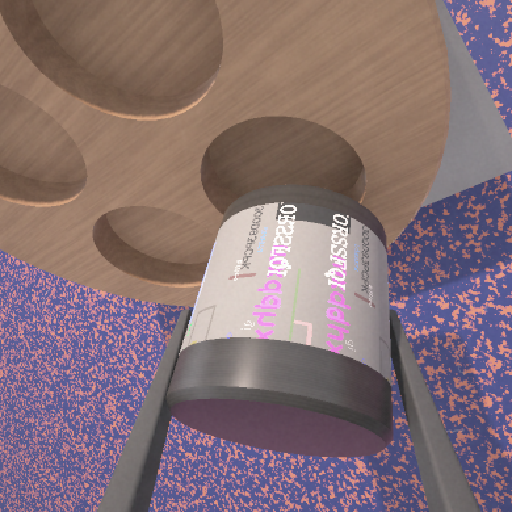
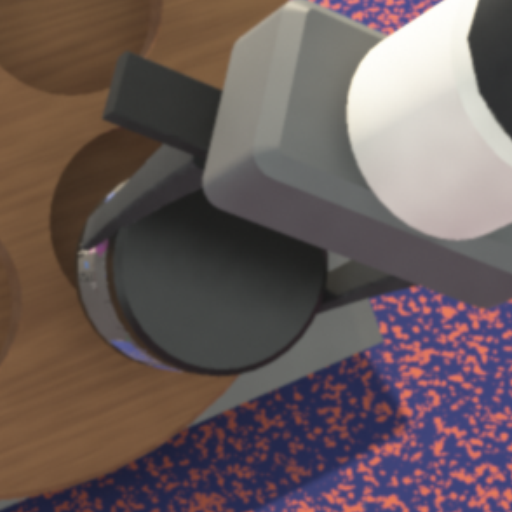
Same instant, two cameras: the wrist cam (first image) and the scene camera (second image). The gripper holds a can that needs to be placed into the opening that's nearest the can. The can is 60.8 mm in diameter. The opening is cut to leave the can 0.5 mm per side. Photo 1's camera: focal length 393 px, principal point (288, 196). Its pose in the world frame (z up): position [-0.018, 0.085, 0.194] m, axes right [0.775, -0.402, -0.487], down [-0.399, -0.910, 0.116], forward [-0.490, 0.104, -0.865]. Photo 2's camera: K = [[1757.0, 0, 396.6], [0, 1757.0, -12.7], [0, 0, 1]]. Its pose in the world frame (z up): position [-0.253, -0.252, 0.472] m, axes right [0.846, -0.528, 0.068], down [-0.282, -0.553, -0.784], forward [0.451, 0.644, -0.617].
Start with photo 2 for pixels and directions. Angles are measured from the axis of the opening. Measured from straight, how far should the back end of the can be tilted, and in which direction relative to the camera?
4.4°, away from the camera
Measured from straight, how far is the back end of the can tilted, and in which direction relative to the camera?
4.4°, toward the camera
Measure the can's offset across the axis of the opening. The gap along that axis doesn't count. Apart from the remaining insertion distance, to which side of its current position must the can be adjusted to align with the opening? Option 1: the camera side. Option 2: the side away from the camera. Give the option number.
1
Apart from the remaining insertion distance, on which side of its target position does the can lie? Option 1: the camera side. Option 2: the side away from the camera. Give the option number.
2
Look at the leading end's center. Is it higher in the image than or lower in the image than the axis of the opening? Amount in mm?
lower, 15.4 mm
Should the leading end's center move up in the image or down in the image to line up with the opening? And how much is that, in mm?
up, 15.4 mm
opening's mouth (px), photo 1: (282, 186)
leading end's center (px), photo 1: (302, 237)
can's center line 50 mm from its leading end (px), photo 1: (283, 377)
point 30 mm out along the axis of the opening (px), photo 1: (274, 250)
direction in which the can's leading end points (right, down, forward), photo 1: [0.14, -0.74, 0.66]
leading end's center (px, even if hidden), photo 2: (171, 266)
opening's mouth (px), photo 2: (146, 220)
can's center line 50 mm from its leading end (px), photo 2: (212, 264)
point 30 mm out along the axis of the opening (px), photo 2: (175, 213)
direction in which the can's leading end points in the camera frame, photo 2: [-0.35, 0.16, 0.92]
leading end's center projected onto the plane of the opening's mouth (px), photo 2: (158, 268)
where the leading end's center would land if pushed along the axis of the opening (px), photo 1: (304, 210)
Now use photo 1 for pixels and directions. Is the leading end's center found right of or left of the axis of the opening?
right
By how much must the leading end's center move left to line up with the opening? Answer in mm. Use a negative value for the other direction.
9.3
